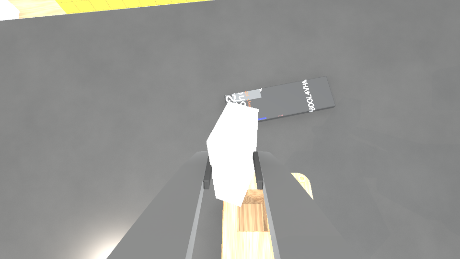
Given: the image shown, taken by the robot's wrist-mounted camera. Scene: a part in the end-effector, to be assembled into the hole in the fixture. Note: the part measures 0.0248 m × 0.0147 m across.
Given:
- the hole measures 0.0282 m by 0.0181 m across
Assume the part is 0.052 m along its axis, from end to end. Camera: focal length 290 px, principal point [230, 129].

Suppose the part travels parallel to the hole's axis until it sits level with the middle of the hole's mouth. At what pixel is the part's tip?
[235, 204]

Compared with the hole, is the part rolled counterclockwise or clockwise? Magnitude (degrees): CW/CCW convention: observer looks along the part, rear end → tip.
Clockwise, 21 degrees

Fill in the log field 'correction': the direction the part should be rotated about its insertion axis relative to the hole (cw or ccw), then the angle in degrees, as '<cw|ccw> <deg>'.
ccw 21

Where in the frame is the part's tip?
[236, 183]

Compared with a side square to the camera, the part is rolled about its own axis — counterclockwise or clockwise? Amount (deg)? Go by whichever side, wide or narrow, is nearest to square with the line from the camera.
Clockwise, 23 degrees

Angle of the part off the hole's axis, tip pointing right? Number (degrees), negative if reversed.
+2

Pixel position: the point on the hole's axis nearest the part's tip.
[254, 188]

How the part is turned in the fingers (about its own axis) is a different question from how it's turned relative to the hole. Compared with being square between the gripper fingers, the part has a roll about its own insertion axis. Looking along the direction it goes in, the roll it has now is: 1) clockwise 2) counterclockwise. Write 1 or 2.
1

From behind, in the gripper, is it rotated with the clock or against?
with

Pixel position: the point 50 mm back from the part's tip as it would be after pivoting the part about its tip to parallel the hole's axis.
[237, 127]

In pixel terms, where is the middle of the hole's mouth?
[252, 208]

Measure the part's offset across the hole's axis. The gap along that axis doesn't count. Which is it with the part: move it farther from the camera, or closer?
Move it closer to the camera, 1.8 mm.

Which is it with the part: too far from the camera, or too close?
Too far from the camera, 1.8 mm.

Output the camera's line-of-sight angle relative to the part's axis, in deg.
29 degrees

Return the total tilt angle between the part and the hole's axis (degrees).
2 degrees
